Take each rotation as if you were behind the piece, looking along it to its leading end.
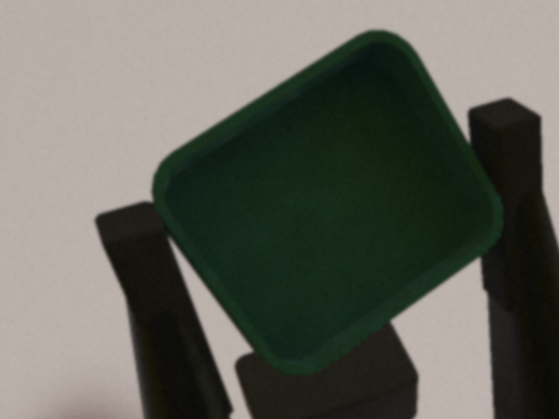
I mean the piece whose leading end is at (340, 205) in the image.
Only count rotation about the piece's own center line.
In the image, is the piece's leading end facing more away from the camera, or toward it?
Toward
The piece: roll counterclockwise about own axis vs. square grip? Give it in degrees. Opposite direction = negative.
-15.7
